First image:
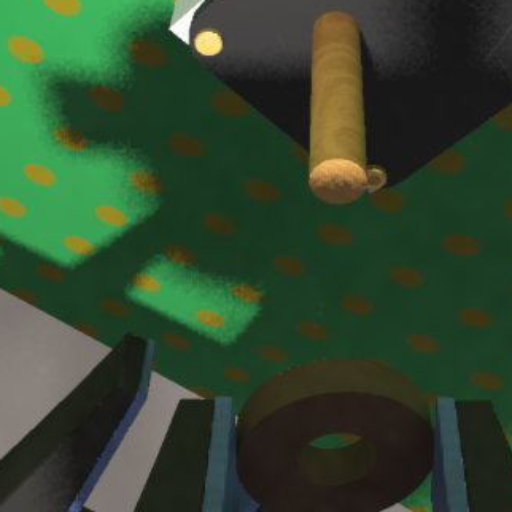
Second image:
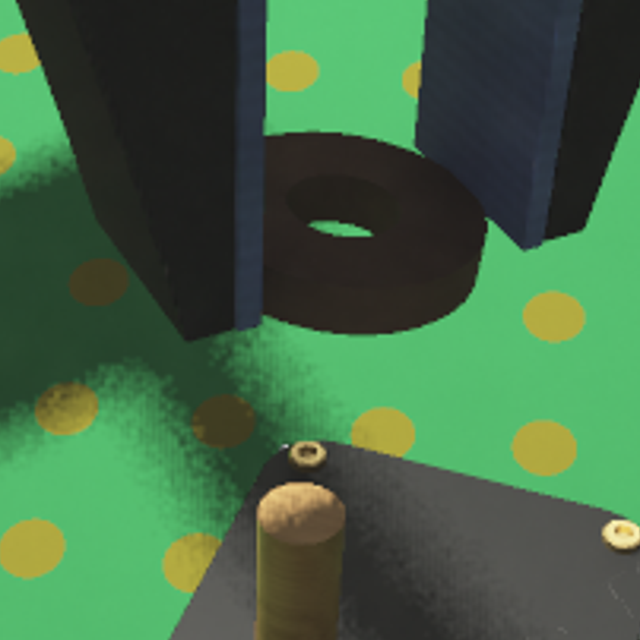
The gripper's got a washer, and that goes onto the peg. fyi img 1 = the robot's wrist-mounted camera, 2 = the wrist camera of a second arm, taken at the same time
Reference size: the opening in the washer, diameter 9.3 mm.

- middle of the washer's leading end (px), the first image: (333, 423)
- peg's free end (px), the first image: (338, 181)
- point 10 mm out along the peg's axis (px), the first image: (338, 230)
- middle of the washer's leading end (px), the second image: (336, 252)
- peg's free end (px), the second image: (301, 513)
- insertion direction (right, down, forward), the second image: [-0.07, 0.73, 0.68]
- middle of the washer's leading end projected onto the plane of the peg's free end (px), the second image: (320, 553)
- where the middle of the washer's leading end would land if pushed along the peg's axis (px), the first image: (332, 210)
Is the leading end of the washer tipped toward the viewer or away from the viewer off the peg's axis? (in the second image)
toward
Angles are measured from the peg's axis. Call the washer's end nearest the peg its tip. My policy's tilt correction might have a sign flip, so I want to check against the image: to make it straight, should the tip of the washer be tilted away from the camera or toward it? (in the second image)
The tip should be tilted away from the camera.
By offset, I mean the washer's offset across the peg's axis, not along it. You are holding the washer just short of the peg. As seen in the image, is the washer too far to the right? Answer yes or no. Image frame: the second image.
Yes
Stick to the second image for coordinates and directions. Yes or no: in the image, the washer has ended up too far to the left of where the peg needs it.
No
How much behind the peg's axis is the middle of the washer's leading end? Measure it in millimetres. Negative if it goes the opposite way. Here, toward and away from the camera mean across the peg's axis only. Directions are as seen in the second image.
-5.5
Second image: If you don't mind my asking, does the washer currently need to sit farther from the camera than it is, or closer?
farther
